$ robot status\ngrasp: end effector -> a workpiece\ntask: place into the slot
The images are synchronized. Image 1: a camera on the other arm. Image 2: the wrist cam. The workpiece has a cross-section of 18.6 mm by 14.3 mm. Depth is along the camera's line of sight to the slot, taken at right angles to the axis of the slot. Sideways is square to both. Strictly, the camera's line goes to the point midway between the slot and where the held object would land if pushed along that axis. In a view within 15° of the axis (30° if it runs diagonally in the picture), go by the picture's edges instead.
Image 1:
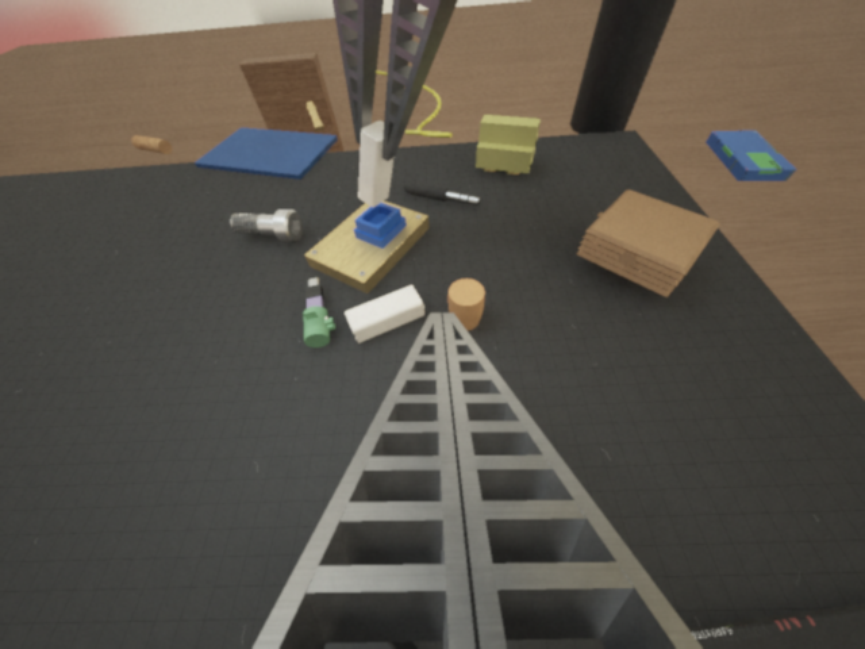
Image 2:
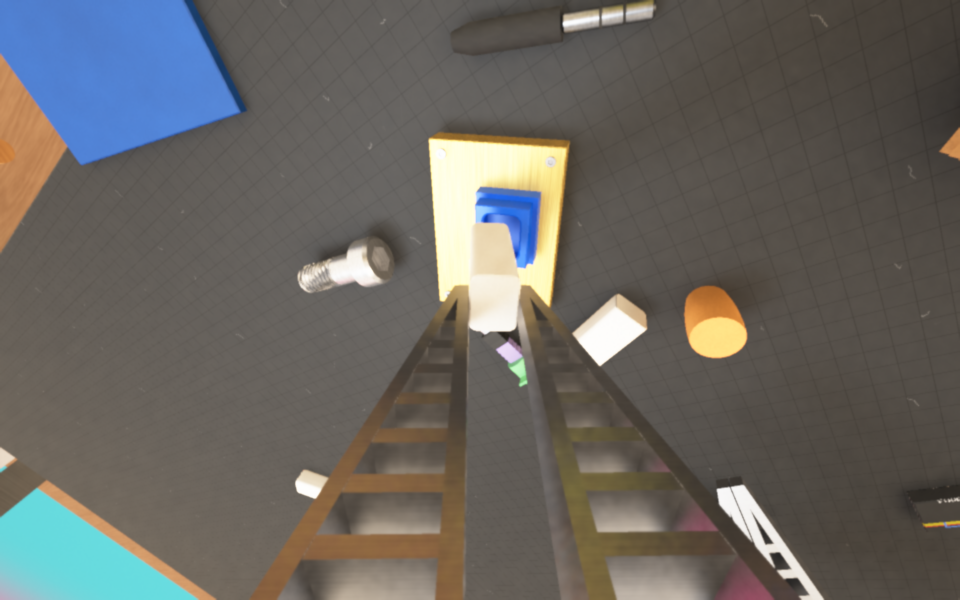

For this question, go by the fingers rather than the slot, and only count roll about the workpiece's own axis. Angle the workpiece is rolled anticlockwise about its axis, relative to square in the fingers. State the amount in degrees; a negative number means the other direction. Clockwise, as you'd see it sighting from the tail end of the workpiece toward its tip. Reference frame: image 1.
-2
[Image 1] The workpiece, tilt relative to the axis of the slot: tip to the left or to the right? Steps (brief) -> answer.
Tip at (373, 197)
30 mm back along its center line: (377, 156)
If it were straight, that would be at (363, 153)
The difference has a component of 12.9 px to the right
At about 1.62 px/mm, that's 12.9 / 1.62 = 8.0 mm
Its tail end leans asin(8.0 / 30) = 15° that way, so its tip points to the left
Answer: Left
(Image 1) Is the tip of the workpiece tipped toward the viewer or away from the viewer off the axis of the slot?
Away
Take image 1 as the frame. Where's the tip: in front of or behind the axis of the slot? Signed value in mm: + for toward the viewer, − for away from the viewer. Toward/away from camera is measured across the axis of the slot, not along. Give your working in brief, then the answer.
Image 1: tip at (373, 197), slot at (377, 214)
Image 2: tip at (488, 245), slot at (500, 237)
Let g be the gap along the axis, d the offset away from image 1's camera, and s the offset to the right in image 1
s ≈ 0.0 mm
In image 1 it looks 11.4 mm out along the axis: 0.83 g + 0.56 d = 11.4
In image 2 it looks -2.6 mm across the axis (right is positive): -0.94 d + 0.35 s = -2.6
Solving: g = 11.9 mm, d = 2.8 mm
Answer: -2.8
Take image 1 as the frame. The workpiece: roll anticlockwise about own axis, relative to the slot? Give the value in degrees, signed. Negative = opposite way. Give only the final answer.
-2
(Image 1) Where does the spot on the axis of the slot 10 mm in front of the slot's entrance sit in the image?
(374, 201)
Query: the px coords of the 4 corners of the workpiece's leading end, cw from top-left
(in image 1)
(357, 197), (374, 186), (388, 196), (372, 207)
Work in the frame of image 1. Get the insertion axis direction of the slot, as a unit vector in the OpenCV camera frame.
[0.06, 0.58, 0.81]
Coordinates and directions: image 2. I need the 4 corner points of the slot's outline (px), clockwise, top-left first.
(482, 213), (520, 217), (517, 261), (482, 256)
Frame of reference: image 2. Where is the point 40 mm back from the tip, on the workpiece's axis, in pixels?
(493, 295)
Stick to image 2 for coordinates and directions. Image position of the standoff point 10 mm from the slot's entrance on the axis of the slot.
(494, 248)
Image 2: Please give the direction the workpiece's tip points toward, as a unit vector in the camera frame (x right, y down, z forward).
[-0.02, -0.48, 0.88]
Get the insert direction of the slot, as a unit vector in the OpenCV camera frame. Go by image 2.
[0.27, -0.54, 0.80]
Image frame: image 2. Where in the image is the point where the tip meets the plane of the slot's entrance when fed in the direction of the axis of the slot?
(496, 233)
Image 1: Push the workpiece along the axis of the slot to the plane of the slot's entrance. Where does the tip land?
(376, 211)
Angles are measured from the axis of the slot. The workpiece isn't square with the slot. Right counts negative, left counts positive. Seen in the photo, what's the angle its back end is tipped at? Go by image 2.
-12°
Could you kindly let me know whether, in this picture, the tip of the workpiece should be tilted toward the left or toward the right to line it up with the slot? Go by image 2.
The tip should be tilted toward the right.
